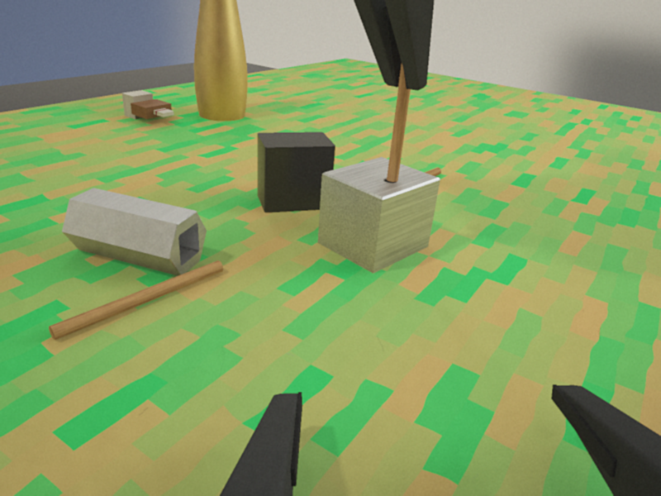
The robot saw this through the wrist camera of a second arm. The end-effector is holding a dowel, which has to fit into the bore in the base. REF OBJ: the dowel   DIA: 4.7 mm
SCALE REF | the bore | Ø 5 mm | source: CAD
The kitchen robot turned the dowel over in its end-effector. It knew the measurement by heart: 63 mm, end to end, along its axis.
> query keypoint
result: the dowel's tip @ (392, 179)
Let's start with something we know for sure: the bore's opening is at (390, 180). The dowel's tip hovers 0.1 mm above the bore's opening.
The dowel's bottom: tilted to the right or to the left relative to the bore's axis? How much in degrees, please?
0°
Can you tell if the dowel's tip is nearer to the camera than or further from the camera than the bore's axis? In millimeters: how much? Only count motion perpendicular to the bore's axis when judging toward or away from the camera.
Further, 0.8 mm
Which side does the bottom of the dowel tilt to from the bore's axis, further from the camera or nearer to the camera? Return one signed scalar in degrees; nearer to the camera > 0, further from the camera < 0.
0
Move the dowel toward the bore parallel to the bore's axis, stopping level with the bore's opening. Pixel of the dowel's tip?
(392, 180)
